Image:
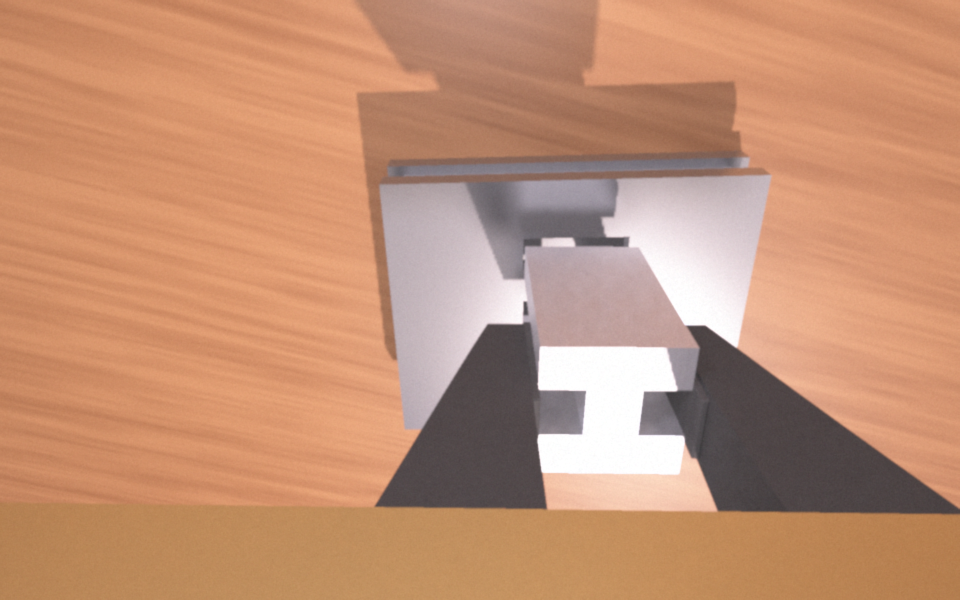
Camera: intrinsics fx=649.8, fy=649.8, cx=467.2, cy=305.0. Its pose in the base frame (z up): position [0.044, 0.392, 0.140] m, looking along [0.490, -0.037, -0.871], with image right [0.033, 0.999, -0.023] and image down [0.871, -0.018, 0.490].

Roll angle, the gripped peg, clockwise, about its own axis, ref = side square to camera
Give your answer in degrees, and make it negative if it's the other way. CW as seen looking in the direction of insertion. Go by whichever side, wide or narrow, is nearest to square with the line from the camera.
+19
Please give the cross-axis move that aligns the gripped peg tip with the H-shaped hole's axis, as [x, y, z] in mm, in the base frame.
[2.6, 0.6, 0.0]
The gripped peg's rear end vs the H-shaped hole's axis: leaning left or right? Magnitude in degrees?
right, 1°
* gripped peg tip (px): (578, 297)
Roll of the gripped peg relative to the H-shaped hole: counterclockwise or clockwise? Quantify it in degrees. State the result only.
clockwise, 1°
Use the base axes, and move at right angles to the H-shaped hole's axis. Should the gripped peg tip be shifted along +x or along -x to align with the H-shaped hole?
+x
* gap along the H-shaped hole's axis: 10.6 mm
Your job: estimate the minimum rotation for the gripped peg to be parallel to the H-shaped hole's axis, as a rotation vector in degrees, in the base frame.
[0, 4, 0]
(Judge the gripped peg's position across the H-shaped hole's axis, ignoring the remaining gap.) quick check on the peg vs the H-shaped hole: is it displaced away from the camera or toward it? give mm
toward the camera, 2.7 mm
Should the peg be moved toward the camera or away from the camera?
away from the camera
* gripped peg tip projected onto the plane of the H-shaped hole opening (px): (571, 273)
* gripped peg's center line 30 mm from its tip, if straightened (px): (602, 390)
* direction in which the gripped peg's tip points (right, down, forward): [0.03, -0.43, 0.90]
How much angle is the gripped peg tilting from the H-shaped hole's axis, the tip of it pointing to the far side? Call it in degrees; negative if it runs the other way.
+4
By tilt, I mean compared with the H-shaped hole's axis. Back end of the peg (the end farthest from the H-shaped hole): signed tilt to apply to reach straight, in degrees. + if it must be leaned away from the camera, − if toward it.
4°
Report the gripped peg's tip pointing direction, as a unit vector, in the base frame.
[0.07, 0.00, -1.00]
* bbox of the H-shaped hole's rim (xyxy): [522, 236, 628, 328]
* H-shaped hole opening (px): (574, 284)
